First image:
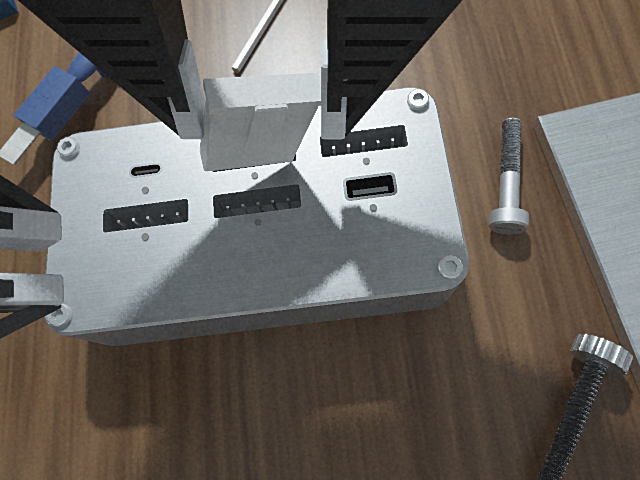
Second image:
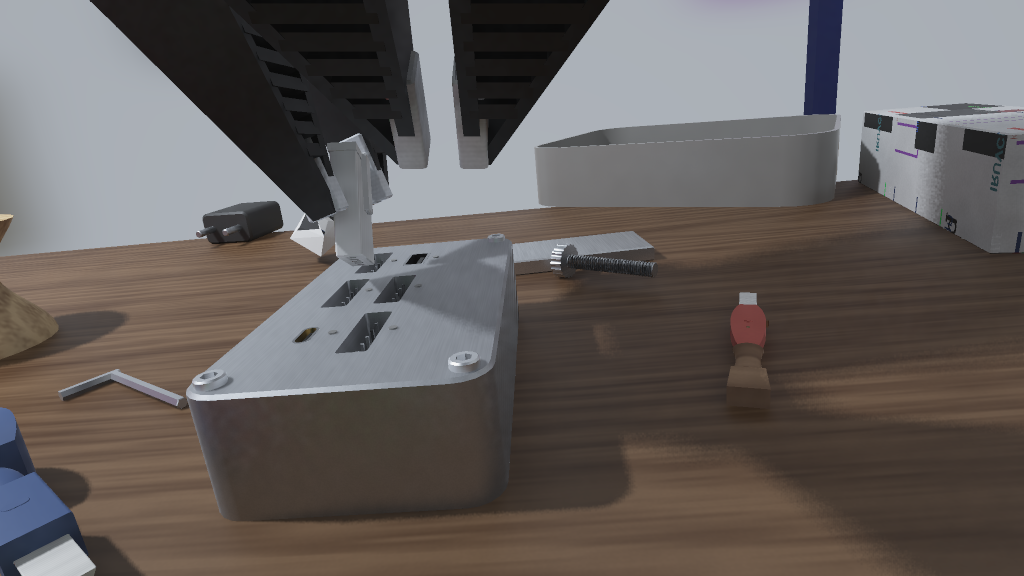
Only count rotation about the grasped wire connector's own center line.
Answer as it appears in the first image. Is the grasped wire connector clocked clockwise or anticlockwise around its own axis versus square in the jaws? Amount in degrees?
anticlockwise, 15.7 degrees
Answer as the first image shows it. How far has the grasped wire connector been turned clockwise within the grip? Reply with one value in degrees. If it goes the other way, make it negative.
-15.7
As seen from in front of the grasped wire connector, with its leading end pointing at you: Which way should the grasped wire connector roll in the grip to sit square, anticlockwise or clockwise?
anticlockwise
